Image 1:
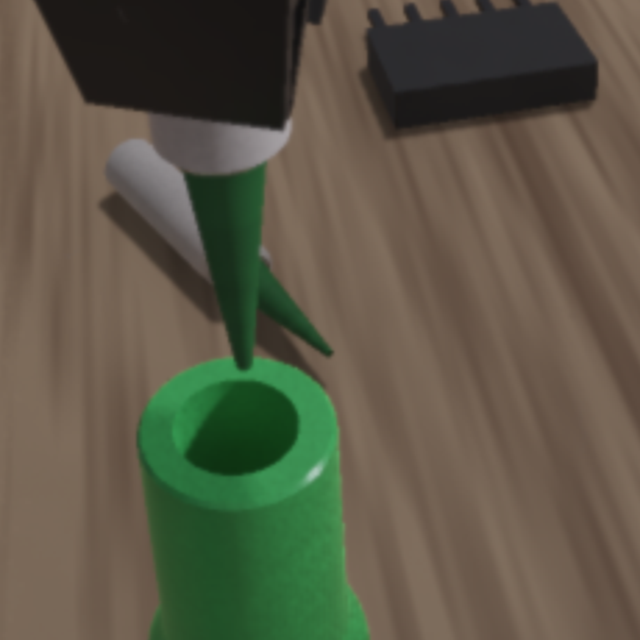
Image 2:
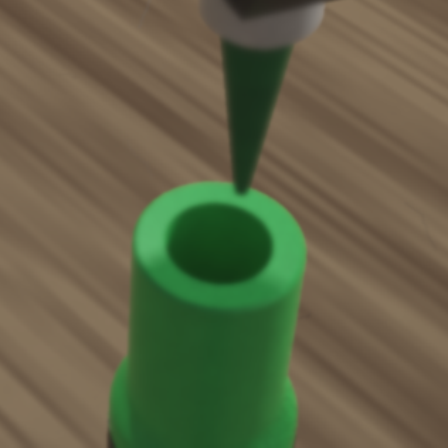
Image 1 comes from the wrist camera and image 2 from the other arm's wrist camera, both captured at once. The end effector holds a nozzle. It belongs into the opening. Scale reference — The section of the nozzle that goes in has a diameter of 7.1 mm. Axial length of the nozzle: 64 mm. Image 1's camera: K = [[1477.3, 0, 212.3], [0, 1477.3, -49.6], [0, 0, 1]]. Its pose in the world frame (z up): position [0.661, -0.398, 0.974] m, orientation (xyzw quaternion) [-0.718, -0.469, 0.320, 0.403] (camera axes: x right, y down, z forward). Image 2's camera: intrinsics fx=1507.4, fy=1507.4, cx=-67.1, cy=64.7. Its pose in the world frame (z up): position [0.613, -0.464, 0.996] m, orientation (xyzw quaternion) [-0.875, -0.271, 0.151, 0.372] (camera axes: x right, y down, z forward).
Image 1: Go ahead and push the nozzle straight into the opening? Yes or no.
Yes. It's lined up and straight, so push it straight in.
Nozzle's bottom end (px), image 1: (244, 365)
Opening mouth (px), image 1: (236, 425)
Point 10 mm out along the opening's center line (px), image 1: (227, 338)
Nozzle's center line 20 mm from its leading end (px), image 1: (224, 170)
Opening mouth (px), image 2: (218, 242)
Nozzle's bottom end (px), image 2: (241, 190)
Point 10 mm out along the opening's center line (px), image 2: (225, 175)
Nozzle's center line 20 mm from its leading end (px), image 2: (257, 38)
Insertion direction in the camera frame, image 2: [0.06, 0.73, 0.68]
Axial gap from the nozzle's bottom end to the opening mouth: 7.9 mm
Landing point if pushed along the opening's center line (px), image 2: (235, 243)
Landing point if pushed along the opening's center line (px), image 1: (250, 434)
